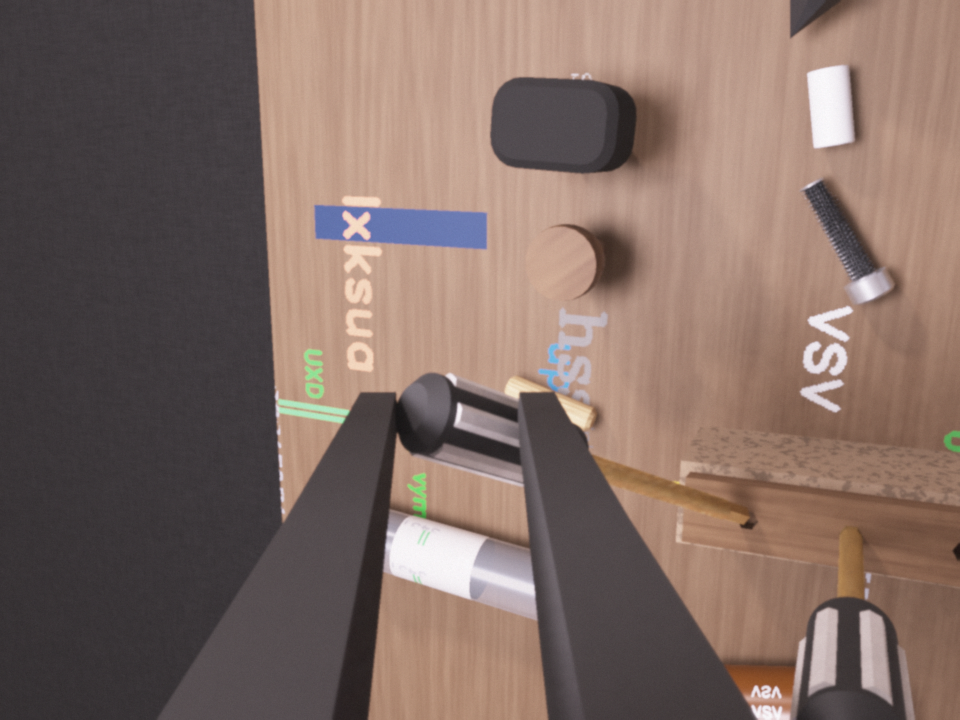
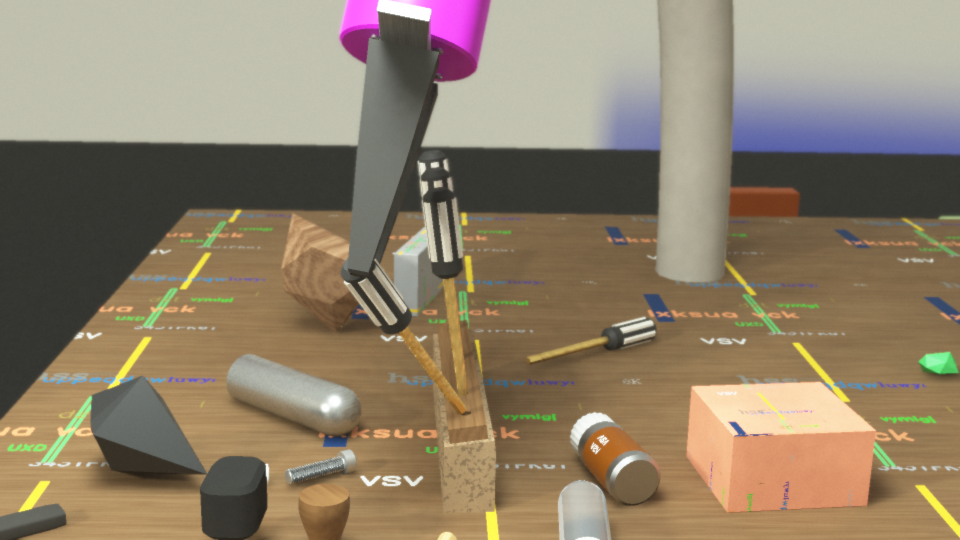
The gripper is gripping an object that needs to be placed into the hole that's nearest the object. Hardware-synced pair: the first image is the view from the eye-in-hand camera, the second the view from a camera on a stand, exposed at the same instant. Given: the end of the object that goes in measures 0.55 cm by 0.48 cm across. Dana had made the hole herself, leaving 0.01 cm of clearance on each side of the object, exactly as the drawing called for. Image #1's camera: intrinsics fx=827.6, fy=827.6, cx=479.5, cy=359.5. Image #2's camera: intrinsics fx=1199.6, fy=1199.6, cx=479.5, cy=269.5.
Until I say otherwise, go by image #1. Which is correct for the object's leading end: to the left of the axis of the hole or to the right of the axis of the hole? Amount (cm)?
0.18 cm left
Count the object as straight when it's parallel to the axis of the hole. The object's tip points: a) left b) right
b
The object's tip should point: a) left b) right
a
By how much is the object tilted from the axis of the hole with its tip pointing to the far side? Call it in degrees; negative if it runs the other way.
+12.6
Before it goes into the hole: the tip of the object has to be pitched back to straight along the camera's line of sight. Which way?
Toward the lens
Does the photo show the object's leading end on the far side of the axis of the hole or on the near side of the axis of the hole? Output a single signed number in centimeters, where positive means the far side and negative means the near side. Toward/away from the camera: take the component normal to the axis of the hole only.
-0.14
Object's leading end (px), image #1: (741, 515)
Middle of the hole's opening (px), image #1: (747, 520)
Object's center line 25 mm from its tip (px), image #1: (690, 498)
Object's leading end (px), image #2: (461, 410)
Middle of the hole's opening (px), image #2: (465, 413)
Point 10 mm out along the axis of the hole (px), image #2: (463, 395)
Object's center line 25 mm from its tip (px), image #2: (441, 382)
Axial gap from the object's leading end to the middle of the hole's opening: 0.25 cm
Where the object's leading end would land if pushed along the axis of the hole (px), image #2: (462, 414)
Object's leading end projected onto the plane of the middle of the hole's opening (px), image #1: (742, 512)
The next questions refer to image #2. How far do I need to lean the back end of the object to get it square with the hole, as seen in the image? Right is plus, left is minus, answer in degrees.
19.4°
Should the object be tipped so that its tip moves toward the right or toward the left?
Its tip should move toward the left.
